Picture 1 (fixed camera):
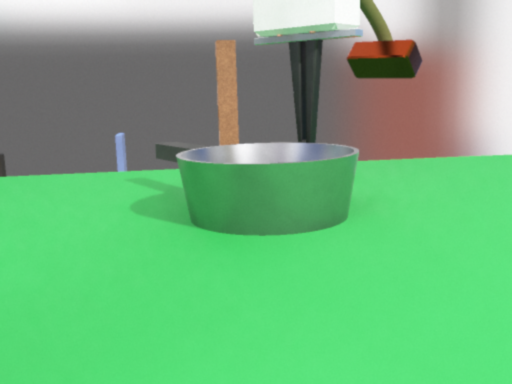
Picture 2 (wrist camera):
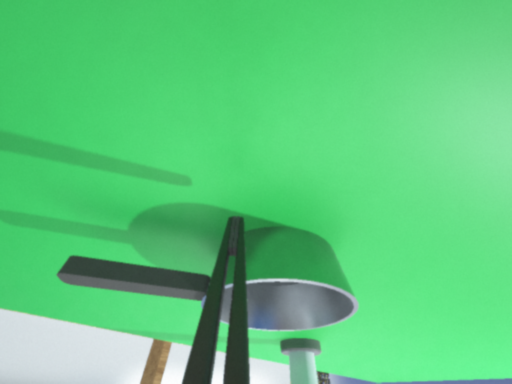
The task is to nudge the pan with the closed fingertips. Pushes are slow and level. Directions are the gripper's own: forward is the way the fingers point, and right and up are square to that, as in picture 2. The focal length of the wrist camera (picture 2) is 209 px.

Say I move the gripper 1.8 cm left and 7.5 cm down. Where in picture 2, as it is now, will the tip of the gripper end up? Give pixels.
[220, 272]

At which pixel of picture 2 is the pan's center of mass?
[268, 276]

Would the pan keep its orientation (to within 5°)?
No

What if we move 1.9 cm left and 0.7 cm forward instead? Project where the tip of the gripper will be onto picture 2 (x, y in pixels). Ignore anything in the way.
[209, 210]

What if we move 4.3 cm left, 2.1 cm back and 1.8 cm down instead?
[165, 262]
